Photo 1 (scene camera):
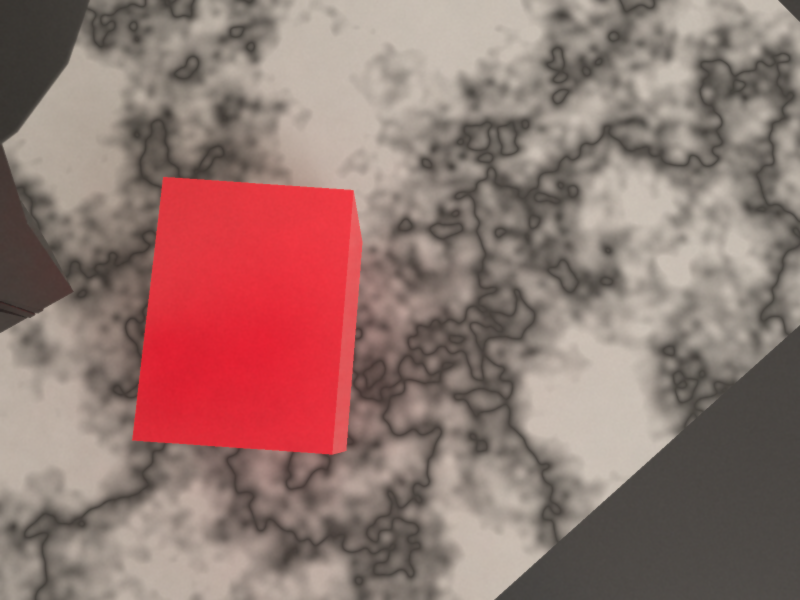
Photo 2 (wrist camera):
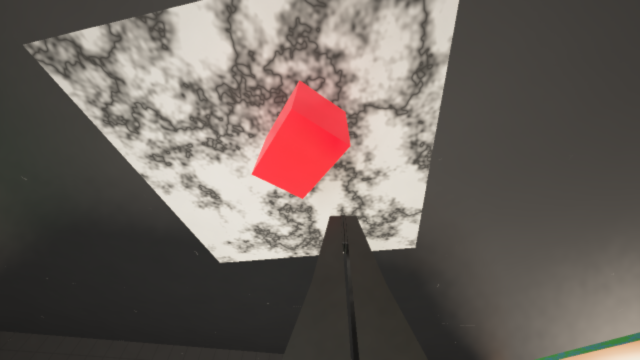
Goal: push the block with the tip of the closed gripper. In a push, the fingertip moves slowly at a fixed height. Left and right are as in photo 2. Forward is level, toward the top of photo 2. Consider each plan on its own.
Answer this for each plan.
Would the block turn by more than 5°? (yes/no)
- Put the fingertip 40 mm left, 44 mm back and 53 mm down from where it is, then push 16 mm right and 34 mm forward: yes
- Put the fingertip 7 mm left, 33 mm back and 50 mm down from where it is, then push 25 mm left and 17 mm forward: yes
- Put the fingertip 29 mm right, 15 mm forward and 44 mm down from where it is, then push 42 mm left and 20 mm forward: yes
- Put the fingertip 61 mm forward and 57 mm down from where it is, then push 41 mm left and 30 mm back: yes
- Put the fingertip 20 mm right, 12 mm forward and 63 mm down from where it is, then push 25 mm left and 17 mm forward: yes
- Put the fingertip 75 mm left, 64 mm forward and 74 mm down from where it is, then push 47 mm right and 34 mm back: yes
